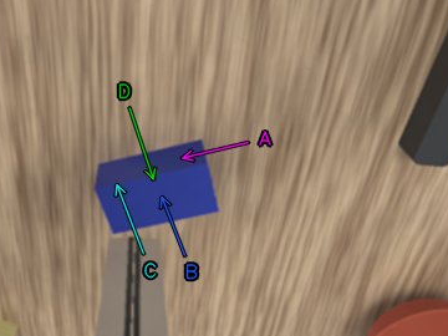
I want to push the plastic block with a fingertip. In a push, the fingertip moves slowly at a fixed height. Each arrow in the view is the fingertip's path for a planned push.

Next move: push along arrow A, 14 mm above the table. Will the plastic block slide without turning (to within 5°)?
No
